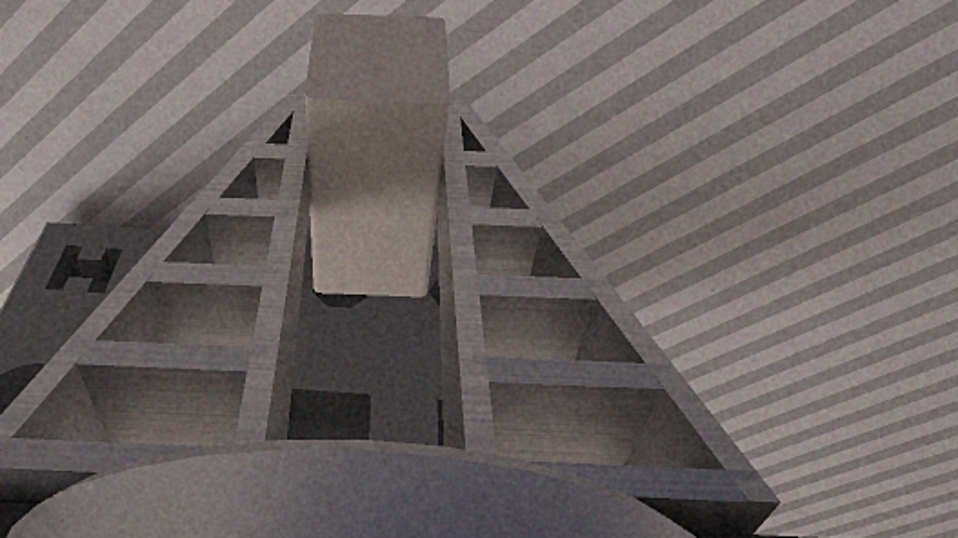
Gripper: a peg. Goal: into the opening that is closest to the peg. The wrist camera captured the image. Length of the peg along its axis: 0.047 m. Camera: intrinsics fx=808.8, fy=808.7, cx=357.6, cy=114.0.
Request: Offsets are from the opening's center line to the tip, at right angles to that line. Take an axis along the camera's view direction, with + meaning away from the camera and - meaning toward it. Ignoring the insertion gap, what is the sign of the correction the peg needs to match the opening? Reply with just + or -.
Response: +
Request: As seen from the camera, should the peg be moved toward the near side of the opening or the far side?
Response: far
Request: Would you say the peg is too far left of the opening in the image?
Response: No
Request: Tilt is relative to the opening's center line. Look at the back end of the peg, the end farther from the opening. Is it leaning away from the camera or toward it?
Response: Toward it
